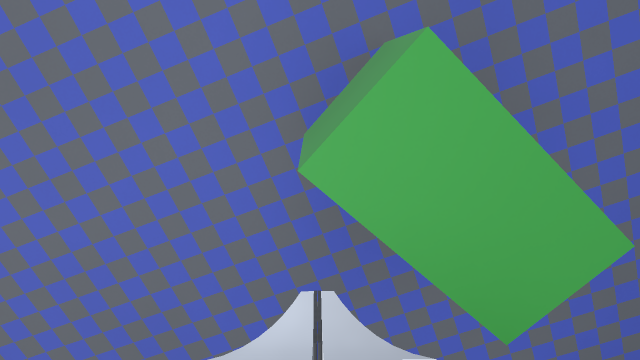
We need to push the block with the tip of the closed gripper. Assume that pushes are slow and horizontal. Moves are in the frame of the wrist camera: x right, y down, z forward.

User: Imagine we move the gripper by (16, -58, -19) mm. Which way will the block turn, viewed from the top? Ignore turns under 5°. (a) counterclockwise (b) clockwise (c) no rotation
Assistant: b
